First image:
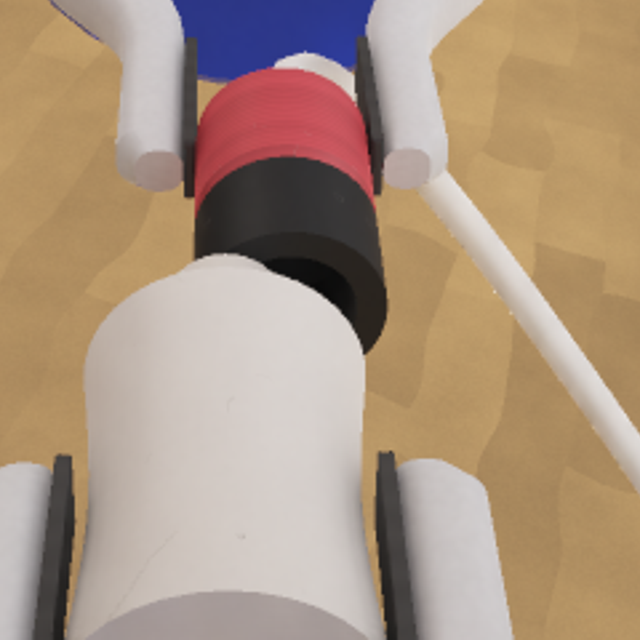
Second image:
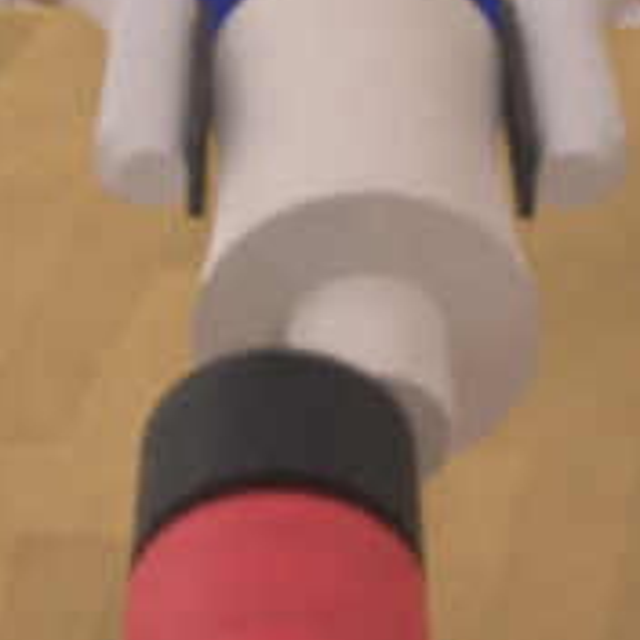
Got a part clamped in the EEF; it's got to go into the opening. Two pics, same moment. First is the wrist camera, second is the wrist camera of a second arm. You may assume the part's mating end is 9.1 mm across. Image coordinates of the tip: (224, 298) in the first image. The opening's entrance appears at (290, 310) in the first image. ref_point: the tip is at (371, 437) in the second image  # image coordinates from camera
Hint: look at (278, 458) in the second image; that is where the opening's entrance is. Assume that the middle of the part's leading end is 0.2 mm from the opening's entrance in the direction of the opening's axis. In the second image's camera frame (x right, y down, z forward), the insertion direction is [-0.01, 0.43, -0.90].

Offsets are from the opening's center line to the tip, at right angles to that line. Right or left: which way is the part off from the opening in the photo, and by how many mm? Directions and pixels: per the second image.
Right, 5.1 mm

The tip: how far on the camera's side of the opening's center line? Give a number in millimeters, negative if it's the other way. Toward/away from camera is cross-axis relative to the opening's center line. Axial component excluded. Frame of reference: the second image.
+1.2

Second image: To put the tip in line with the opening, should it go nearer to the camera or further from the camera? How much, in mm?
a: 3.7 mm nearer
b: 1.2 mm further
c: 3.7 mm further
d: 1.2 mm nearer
b

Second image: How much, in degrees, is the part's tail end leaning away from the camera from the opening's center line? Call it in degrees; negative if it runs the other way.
0
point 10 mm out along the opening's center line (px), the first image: (295, 405)
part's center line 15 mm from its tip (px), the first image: (225, 447)
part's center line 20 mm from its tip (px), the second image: (361, 219)
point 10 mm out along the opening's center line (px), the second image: (280, 340)
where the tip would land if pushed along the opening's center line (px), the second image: (371, 439)
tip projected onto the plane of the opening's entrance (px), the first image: (224, 297)
